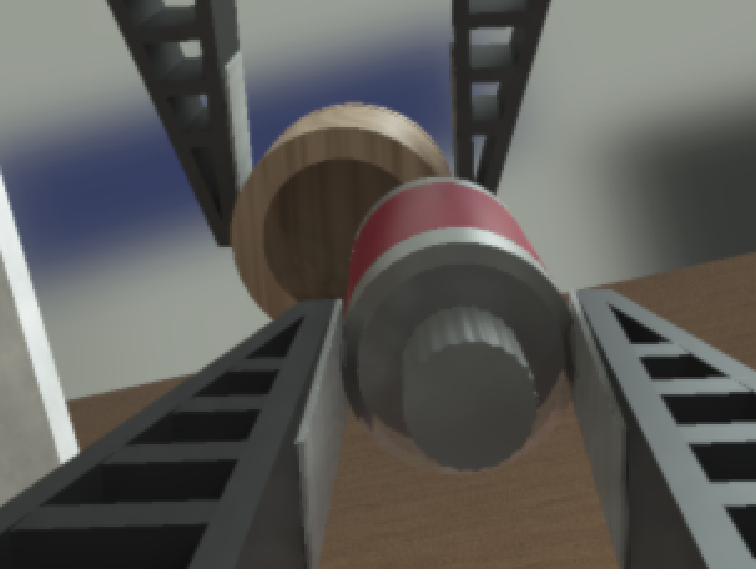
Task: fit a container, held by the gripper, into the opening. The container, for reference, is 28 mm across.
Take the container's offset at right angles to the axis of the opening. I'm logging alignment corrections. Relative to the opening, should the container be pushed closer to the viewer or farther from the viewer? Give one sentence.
It should be pushed farther from the viewer.
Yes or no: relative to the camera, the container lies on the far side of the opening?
No
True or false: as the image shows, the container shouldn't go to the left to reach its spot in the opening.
False
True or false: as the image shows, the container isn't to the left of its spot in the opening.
True
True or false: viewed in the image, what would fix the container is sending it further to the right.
False
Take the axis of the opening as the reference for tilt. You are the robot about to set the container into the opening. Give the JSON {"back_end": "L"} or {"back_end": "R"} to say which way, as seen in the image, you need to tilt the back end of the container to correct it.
{"back_end": "L"}
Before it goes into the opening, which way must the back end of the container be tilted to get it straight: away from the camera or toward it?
The back end must be tilted 4° away from the camera.
